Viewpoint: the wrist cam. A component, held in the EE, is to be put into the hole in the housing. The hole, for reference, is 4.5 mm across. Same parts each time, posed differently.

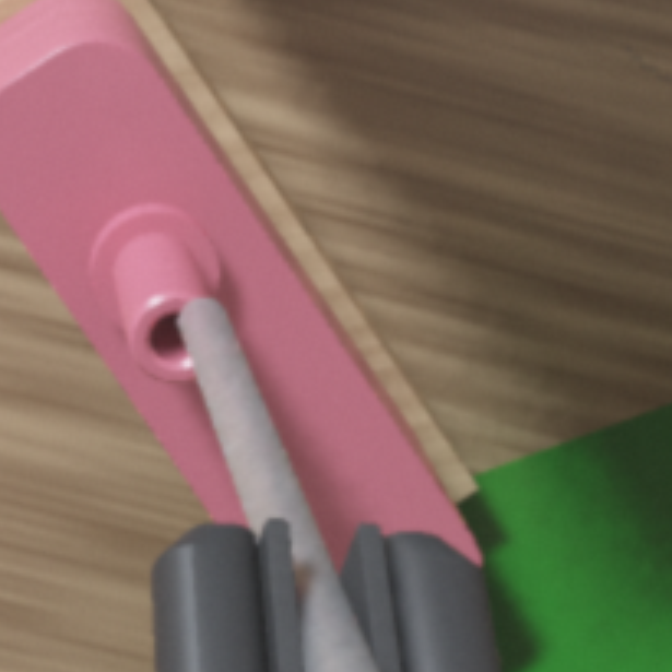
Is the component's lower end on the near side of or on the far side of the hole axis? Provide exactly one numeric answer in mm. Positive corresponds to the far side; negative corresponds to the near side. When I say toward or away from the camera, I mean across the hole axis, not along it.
-2.2

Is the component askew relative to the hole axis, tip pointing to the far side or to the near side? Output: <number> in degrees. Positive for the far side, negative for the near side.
1

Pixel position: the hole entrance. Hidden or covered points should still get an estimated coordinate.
(175, 340)

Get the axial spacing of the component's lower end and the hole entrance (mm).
3.1 mm

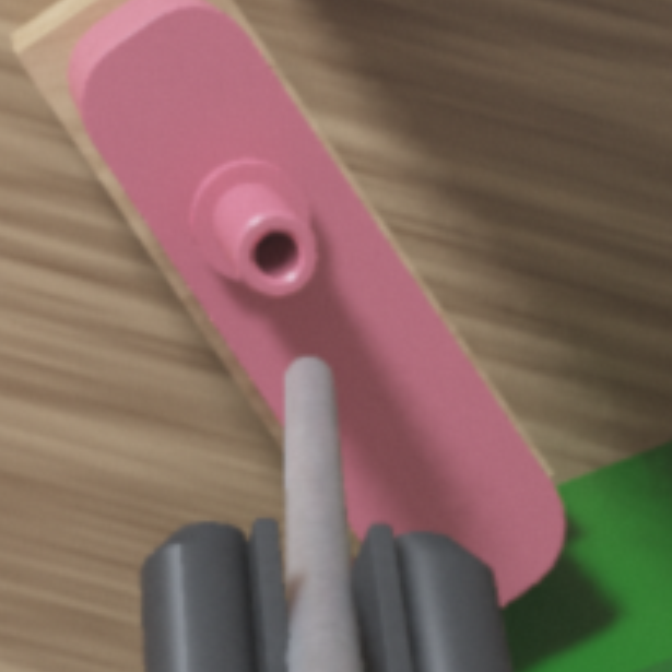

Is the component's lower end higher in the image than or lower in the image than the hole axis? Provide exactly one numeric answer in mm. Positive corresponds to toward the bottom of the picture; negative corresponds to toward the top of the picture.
6.4

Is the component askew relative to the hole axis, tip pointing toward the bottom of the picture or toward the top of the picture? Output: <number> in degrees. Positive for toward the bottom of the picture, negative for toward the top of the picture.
0

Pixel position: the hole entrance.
(277, 255)

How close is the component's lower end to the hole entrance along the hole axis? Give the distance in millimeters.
Can't tell exactly from nearly end-on: probably 16 to 37 mm. A side view would settle it.

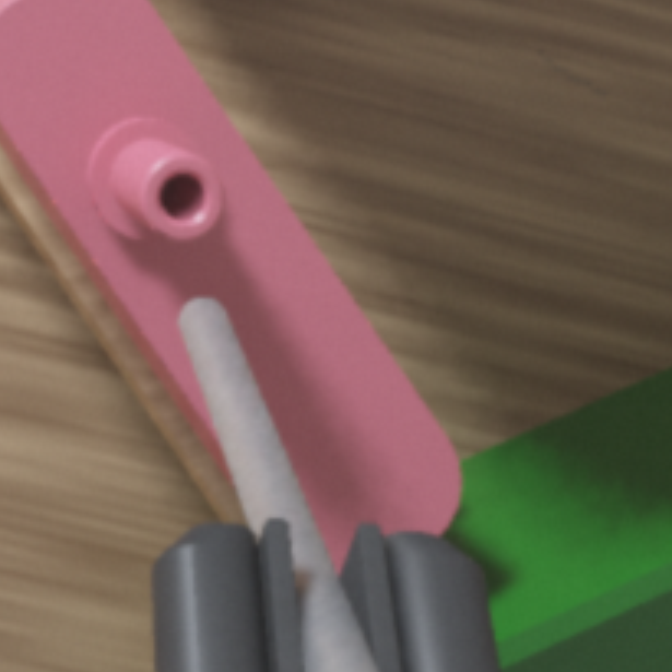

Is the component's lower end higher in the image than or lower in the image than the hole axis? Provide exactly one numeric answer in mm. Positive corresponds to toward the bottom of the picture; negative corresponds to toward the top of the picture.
8.4

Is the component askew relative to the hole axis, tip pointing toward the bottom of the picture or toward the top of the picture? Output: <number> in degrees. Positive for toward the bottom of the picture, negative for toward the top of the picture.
-10

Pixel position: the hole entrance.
(183, 197)

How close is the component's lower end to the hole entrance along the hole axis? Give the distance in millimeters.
Can't tell exactly from nearly end-on: probably 13 to 34 mm. A side view would settle it.
